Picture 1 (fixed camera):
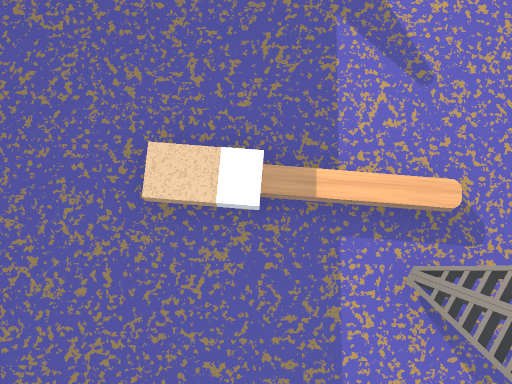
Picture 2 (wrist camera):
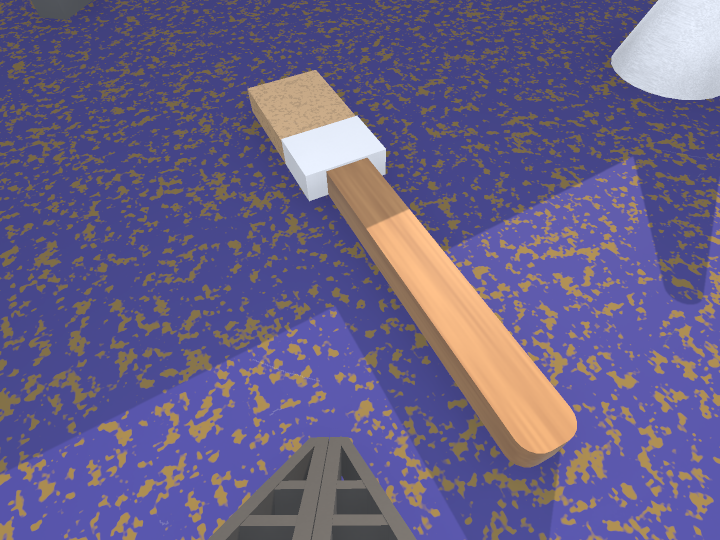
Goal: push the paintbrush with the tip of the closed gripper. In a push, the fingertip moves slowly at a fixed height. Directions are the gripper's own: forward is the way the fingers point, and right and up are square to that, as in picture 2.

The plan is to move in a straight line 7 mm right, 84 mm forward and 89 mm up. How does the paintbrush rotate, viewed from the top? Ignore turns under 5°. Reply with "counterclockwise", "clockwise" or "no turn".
no turn

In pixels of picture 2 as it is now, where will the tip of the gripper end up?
(357, 152)

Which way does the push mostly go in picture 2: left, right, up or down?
up

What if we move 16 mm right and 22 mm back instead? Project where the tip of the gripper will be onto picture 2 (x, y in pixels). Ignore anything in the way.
(397, 500)
